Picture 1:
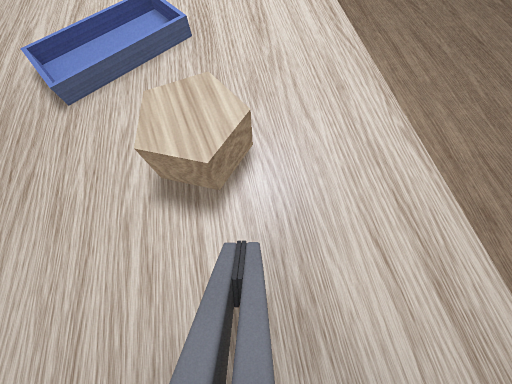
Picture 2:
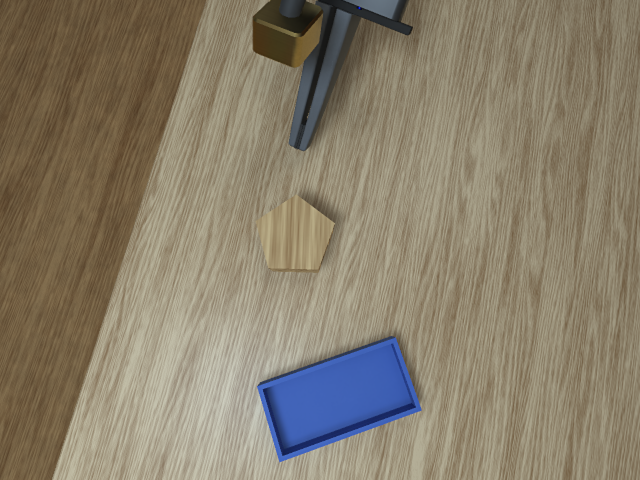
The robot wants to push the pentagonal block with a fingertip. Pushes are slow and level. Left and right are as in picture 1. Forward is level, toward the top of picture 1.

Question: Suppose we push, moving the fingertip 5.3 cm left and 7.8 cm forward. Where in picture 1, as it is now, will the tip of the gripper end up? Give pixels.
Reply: [165, 132]

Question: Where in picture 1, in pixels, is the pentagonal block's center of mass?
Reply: [197, 133]

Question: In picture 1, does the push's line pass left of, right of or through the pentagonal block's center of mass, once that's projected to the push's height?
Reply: Left of it

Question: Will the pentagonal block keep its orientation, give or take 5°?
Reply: No.
